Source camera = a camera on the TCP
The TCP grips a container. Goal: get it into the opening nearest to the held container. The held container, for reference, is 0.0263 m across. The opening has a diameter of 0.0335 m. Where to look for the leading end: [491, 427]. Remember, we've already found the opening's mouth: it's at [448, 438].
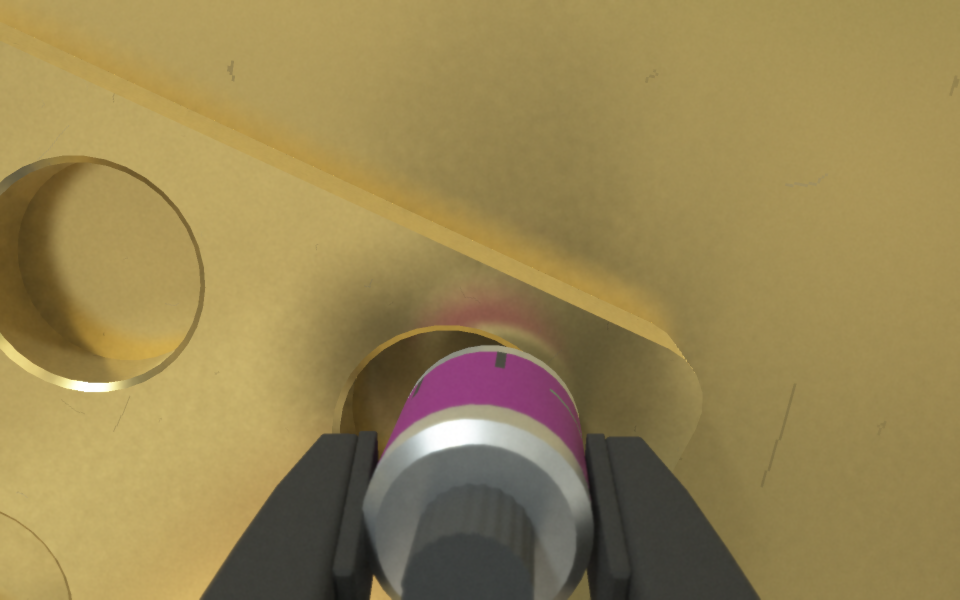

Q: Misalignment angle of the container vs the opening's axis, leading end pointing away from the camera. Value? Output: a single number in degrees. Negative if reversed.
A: +1.0
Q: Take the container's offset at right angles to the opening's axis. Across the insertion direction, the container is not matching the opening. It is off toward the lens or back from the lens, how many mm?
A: Toward the lens, 3.1 mm.
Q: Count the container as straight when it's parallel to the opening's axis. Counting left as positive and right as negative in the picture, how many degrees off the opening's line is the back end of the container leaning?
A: 2.4°
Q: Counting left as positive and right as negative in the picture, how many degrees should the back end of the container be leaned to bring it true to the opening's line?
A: -2.4°
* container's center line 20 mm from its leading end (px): [483, 479]
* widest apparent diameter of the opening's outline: 219 px
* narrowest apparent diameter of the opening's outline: 205 px
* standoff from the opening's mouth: 2.0 mm
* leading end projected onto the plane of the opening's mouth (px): [491, 422]
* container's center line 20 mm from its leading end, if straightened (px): [490, 482]
